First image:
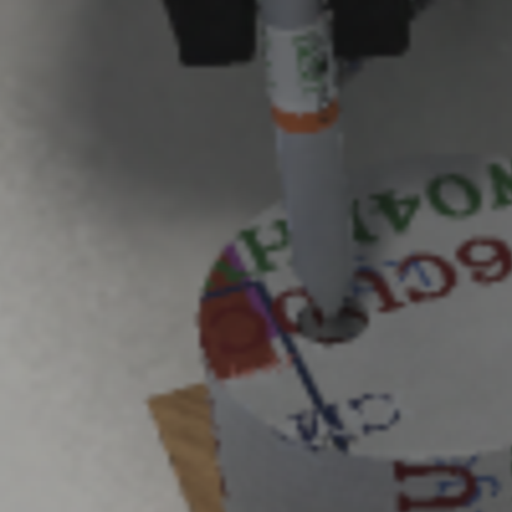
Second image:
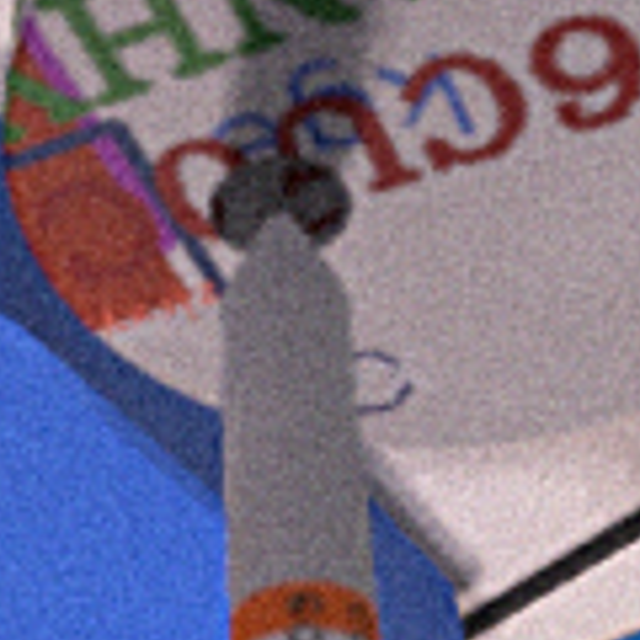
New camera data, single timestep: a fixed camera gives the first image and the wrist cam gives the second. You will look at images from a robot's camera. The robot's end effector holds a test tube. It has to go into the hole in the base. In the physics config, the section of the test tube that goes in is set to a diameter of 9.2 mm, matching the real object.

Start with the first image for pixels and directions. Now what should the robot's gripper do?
It's lined up and straight, so push it straight in.
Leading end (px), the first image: (330, 310)
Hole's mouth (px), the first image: (332, 320)
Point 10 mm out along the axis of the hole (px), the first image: (326, 266)
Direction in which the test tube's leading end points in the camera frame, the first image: [0.12, 0.83, 0.54]
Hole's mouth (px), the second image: (280, 209)
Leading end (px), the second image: (280, 225)
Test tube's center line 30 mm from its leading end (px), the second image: (299, 551)
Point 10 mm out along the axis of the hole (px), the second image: (286, 304)
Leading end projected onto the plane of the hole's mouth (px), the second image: (279, 209)
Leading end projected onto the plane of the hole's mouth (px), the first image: (331, 320)
